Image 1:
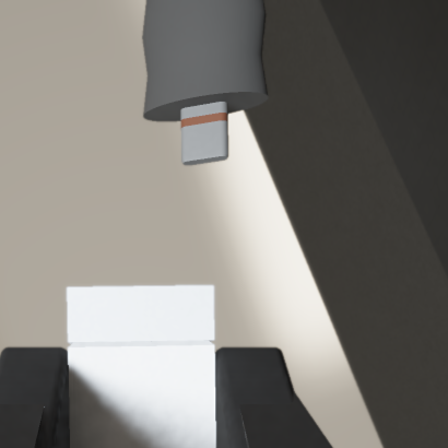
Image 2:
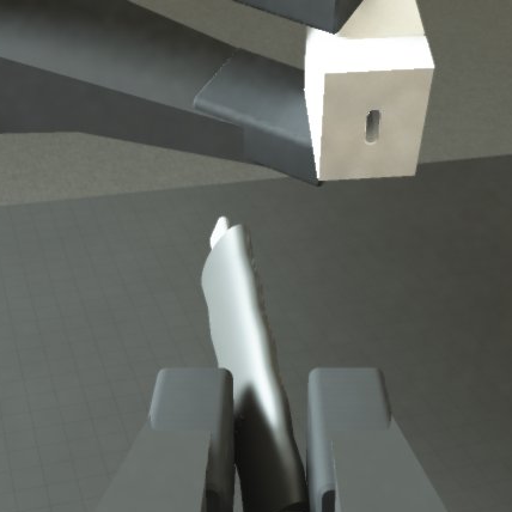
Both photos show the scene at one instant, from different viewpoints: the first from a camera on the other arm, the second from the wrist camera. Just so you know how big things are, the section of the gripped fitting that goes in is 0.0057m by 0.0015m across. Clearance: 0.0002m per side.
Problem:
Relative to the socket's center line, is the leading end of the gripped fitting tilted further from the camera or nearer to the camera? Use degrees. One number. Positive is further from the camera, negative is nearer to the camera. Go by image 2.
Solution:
-1
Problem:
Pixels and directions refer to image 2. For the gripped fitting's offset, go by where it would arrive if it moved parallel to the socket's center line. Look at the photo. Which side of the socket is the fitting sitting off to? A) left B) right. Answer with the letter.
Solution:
A
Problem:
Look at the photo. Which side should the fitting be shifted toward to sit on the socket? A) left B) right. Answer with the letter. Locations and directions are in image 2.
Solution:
B
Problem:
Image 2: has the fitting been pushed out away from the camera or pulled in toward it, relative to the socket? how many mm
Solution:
pushed out away from the camera, 4 mm
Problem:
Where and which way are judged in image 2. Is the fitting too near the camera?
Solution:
No
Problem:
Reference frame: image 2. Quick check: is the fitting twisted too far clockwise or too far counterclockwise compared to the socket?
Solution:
clockwise
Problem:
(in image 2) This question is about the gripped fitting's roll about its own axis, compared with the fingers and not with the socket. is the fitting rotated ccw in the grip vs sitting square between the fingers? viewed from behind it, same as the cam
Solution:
no
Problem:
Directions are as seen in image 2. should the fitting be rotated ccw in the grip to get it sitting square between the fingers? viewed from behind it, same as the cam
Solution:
yes
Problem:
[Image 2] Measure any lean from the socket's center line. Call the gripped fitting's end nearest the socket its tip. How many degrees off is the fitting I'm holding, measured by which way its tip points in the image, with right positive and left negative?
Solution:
-6°
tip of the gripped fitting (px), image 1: (205, 161)
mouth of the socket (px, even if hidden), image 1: (139, 293)
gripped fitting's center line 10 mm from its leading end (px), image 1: (203, 79)
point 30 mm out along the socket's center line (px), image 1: (135, 90)
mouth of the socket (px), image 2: (372, 127)
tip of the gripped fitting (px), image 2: (219, 229)
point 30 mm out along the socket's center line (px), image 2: (402, 272)
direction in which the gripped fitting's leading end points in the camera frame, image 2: [-0.17, -0.84, 0.52]
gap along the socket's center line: 12 mm
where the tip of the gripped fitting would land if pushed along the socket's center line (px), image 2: (215, 173)
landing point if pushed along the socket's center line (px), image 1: (206, 267)
